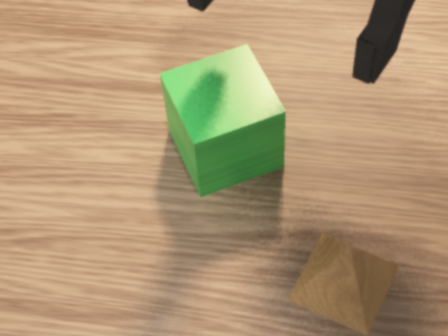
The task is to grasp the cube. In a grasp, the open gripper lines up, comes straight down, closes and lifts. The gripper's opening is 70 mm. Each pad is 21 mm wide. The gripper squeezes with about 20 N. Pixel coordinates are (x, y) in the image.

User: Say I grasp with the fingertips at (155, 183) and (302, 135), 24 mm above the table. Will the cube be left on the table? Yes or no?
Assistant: No
